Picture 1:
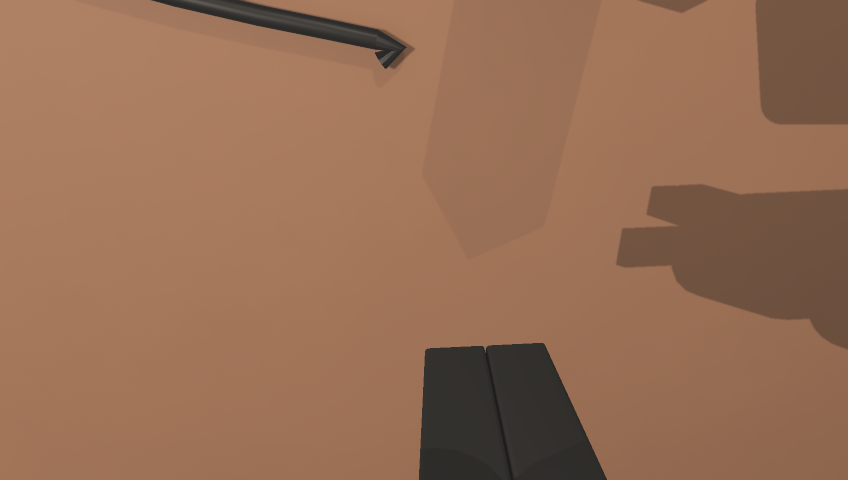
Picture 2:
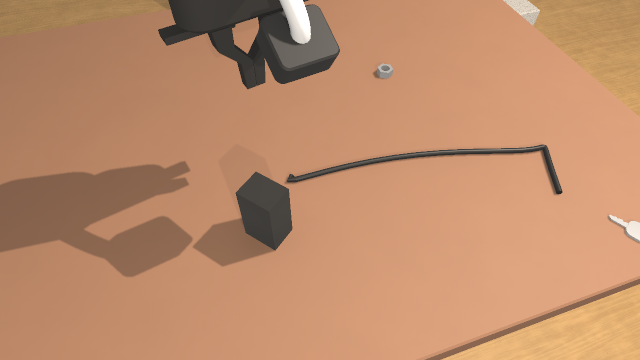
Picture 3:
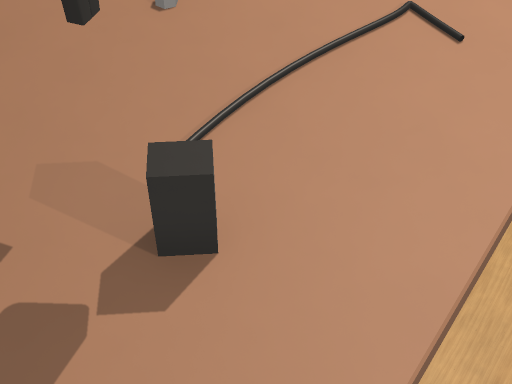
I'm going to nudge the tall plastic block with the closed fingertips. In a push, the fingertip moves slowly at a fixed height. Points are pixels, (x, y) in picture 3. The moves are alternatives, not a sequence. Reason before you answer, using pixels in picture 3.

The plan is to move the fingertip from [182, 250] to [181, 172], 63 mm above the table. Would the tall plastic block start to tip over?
Center of mass: [184, 199]
The push is 63 mm up, and the edge of the base is 15 mm past the center of mass.
Tipping takes table friction over about 0.2, and most tables have more.
Answer: Yes.

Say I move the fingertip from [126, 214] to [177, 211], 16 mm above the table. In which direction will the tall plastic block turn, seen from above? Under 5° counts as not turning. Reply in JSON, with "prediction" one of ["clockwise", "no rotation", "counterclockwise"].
Center of mass: [184, 199]
Looking along the push, its line passes 8 mm left of the center of mass.
Pushing on the left turns it clockwise.
Answer: {"prediction": "clockwise"}
